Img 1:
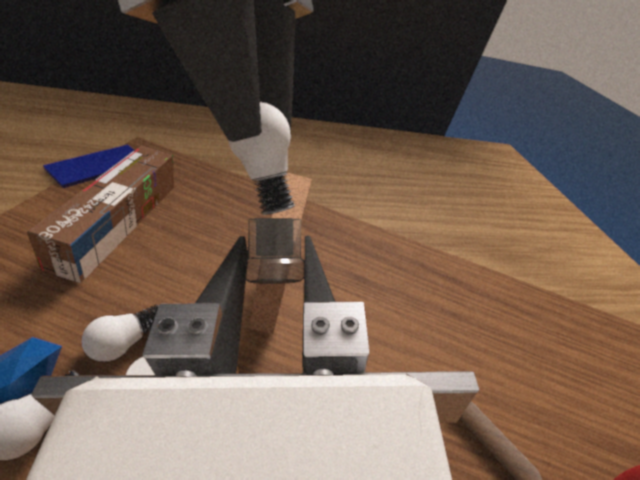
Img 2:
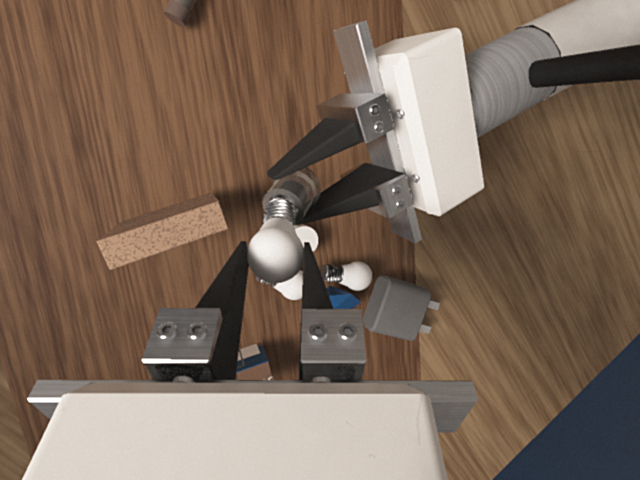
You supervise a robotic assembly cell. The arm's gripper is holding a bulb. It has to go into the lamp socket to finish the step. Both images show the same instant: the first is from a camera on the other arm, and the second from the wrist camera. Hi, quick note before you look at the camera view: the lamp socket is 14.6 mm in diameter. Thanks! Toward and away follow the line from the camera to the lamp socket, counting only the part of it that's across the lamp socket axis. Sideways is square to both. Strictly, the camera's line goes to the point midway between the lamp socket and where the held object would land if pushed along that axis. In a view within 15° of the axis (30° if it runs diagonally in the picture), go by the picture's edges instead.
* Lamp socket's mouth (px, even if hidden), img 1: (274, 219)
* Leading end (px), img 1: (278, 210)
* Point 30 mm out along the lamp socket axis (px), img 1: (274, 142)
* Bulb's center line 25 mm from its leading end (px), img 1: (261, 145)
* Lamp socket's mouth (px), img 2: (283, 208)
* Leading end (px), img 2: (280, 209)
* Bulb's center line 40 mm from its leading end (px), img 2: (273, 275)
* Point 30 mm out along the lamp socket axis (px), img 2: (257, 245)
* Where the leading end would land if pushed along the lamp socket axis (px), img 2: (283, 205)
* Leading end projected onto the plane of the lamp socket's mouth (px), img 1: (278, 219)
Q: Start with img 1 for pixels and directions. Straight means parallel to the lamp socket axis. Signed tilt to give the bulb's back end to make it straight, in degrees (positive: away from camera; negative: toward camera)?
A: +12°
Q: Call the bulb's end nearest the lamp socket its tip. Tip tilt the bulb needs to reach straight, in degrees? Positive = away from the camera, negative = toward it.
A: -12°
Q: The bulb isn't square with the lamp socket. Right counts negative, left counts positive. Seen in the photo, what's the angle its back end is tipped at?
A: 14°
